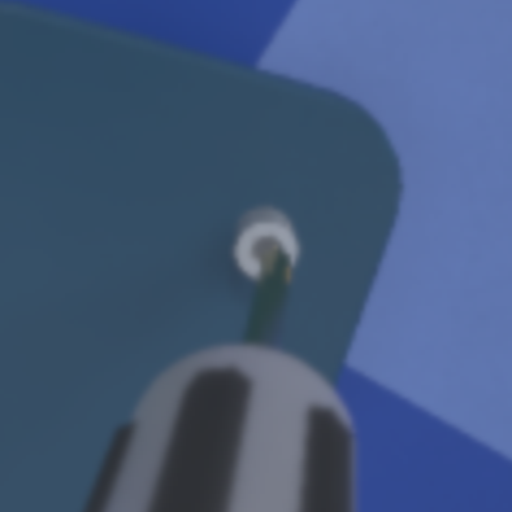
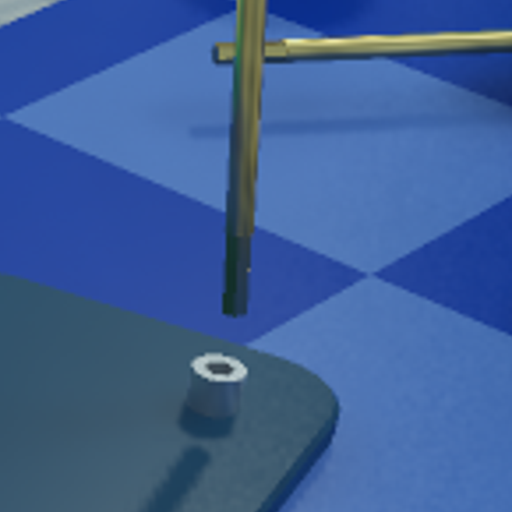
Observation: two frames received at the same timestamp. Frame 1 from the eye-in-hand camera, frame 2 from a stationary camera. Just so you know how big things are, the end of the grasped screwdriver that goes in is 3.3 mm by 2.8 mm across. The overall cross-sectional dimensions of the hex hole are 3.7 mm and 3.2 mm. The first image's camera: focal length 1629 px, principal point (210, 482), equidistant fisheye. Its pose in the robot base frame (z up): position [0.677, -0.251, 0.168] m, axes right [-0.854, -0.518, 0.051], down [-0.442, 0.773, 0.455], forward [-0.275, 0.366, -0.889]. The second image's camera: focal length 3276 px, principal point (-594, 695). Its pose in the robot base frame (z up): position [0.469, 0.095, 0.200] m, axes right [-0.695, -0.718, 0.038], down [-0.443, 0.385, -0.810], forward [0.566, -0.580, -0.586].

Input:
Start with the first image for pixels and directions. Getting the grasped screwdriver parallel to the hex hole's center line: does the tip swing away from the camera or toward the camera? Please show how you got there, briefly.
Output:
Tip at (277, 262)
50 mm back along its center line: (243, 445)
If it were straight, that would be at (338, 499)
The difference has a component of 71.7 px toward the camera
At about 12.7 px/mm, that's 71.7 / 12.7 = 5.6 mm
Its rear end leans asin(5.6 / 50) = 6° that way, so its tip points away from the camera
=> toward
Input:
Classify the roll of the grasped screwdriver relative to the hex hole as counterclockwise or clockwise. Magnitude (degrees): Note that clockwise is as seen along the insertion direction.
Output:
Hard to tell from this view: somewhere between 3 degrees clockwise and 31 degrees counterclockwise. A closer look or another angle would help.
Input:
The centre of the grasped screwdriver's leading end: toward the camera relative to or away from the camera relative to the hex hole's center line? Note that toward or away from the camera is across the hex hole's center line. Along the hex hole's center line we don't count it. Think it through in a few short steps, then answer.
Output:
The first image: tip at (277, 262), hex hole at (266, 251)
The second image: tip at (234, 312), hex hole at (219, 368)
Let g be the gap along the axis, d the offset away from the first image's camera, and s the offset to the right in the first image
s ≈ 0.7 mm
In the first image it looks 1.3 mm out along the axis: 0.34 g + 0.94 d - 0.01 s = 1.3
In the second image it looks 6.6 mm out along the axis: 0.88 g - 0.46 d + 0.14 s = 6.6
Solving: g = 6.8 mm, d = -1.1 mm
=> toward
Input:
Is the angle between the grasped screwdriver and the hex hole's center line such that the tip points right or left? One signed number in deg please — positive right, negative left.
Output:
6
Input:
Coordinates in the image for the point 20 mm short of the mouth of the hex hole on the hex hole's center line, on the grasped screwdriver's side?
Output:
(284, 322)
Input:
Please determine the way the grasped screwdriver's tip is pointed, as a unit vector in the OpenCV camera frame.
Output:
[0.09, -0.38, 0.92]
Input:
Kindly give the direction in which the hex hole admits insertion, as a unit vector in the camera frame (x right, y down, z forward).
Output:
[-0.05, -0.46, 0.89]
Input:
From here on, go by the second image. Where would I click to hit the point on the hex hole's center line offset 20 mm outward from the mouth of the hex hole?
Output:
(252, 215)
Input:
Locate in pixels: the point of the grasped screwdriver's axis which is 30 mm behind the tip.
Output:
(248, 64)
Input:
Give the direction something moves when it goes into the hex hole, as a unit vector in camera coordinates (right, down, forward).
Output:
[-0.04, 0.81, 0.59]
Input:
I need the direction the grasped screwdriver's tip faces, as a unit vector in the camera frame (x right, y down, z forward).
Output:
[0.07, 0.87, 0.49]
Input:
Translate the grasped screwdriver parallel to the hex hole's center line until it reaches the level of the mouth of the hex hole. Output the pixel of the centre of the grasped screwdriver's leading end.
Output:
(224, 363)
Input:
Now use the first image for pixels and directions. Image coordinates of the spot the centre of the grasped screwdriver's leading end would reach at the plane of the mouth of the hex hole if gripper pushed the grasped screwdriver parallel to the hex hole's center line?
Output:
(271, 240)
